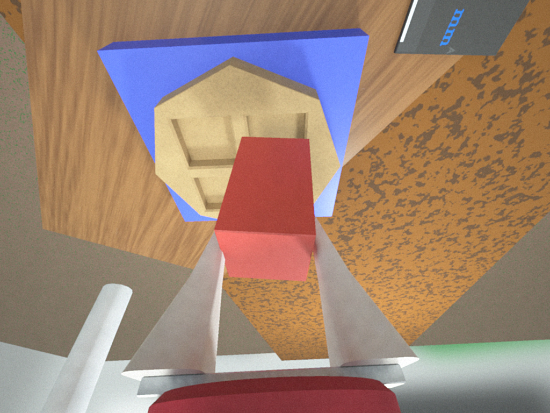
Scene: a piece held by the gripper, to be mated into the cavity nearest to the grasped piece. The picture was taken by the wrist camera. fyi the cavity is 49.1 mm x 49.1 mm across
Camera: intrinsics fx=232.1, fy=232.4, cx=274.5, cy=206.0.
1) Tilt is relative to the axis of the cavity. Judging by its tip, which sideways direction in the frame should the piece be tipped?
Left
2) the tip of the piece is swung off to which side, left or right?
right
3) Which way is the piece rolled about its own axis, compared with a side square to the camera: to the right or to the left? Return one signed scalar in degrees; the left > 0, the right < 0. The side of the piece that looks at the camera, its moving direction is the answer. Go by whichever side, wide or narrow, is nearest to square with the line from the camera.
4
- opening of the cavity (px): (277, 141)
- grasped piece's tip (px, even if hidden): (275, 164)
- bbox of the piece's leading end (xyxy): [242, 136, 308, 187]
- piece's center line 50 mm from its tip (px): (270, 211)
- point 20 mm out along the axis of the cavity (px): (277, 155)
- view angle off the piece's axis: 37°
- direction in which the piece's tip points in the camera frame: [0.06, -0.73, 0.68]
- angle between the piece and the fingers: 6°
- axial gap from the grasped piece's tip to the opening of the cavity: 33.2 mm
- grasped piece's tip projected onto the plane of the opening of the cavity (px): (274, 141)
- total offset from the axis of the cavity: 1.9 mm
